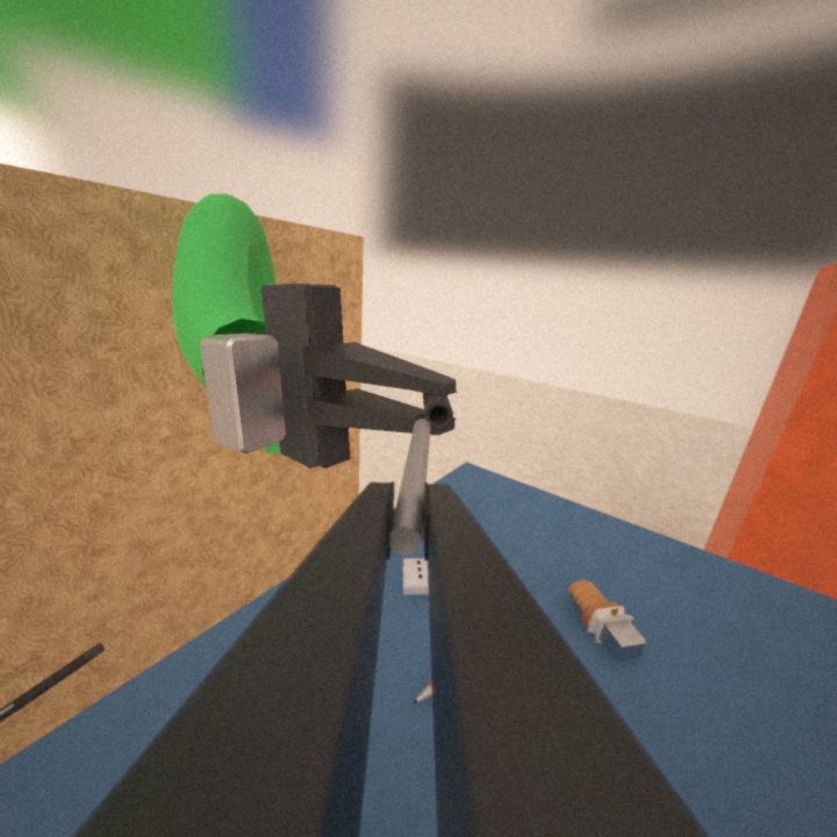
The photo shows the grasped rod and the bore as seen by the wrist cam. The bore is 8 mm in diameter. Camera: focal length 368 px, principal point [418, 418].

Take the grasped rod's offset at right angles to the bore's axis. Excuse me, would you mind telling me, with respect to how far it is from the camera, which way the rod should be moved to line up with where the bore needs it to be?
Nearer the camera
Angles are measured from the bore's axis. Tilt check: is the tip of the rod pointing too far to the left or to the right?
right
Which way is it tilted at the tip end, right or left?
right
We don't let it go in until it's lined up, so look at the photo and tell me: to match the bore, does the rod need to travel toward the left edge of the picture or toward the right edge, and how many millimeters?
Toward the right edge, 7.5 mm
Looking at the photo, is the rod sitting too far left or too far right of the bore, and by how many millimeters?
Too far left, 7.5 mm
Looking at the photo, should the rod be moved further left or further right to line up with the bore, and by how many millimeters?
Further right, 7.5 mm
